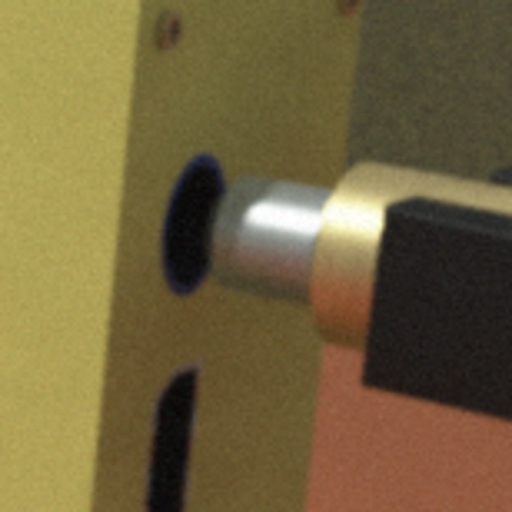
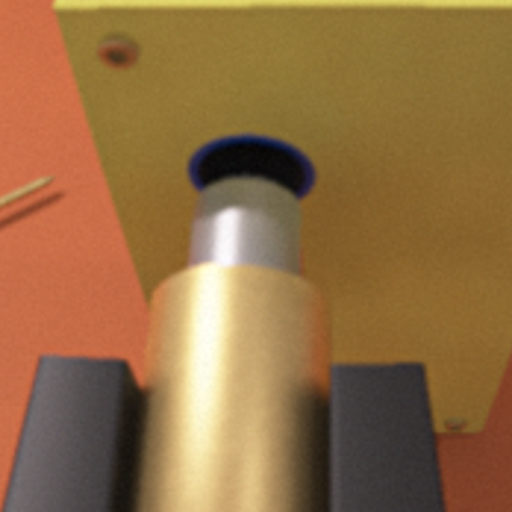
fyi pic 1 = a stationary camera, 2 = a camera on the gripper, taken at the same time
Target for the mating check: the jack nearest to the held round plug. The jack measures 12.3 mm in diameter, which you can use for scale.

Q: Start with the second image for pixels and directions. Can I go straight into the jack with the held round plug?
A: Yes. It's lined up and straight, so guide it straight in.

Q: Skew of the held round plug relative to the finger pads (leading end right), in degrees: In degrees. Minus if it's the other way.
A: 0

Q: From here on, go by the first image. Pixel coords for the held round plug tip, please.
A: (222, 229)

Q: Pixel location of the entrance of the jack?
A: (193, 225)

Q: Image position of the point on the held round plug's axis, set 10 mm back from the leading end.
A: (313, 247)

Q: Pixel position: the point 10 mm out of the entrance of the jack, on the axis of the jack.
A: (285, 242)

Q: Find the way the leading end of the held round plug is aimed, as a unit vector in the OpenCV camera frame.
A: [-0.90, -0.21, 0.39]

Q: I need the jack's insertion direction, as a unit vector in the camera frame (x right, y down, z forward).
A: [-0.90, -0.21, 0.39]

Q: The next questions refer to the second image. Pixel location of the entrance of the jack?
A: (251, 174)

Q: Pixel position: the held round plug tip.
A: (249, 197)

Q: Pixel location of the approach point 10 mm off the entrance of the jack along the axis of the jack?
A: (246, 251)

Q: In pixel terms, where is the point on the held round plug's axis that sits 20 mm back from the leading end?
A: (238, 363)

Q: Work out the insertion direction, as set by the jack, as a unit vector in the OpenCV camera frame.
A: [0.00, -0.75, 0.67]

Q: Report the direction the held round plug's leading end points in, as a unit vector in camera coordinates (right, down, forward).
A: [0.00, -0.75, 0.67]

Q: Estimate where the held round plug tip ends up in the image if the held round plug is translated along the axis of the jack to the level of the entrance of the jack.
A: (250, 174)

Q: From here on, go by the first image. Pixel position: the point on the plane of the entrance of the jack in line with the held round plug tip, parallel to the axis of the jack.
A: (193, 224)

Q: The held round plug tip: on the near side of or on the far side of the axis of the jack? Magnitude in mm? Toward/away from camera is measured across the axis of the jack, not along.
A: 0.1 mm to the near side

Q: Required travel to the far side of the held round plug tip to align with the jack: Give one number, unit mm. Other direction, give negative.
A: 0.1
